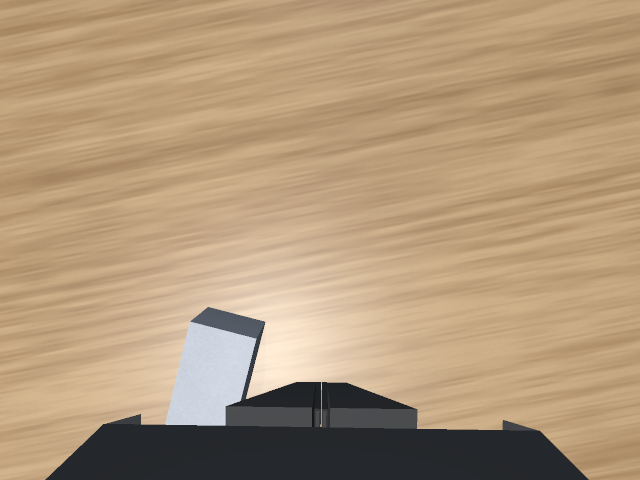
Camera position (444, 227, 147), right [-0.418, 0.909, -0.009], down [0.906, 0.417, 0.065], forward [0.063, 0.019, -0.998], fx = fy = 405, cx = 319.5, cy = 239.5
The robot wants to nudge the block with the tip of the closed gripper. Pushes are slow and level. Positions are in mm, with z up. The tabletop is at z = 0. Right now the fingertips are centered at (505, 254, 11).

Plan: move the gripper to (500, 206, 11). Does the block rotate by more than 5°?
Yes

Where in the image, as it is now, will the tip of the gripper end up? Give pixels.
(199, 335)

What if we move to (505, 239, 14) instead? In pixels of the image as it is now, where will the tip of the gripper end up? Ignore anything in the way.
(278, 391)

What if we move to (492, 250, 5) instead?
(325, 362)
